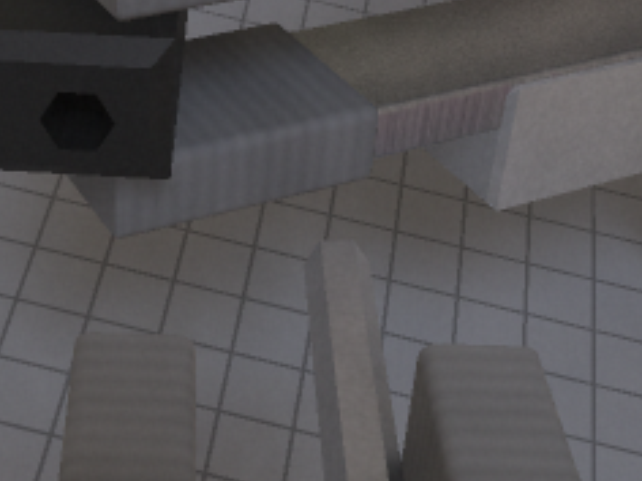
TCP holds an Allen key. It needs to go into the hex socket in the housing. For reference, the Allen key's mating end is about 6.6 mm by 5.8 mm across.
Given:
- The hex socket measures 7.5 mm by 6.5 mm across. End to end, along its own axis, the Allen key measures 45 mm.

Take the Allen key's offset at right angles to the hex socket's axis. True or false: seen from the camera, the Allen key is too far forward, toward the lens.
False

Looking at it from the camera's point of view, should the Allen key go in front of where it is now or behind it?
front

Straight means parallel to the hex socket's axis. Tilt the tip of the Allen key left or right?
Right

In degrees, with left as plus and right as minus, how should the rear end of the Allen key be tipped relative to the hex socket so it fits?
+2°

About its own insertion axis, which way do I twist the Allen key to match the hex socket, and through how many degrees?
Clockwise, through 5 degrees.

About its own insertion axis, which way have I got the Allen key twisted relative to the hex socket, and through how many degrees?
Counterclockwise, through 5 degrees.

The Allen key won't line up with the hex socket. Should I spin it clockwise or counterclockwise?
Spin it 5° clockwise.

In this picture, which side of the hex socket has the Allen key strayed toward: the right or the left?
It has strayed toward the right.

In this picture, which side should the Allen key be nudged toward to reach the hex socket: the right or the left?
It should be nudged toward the left.
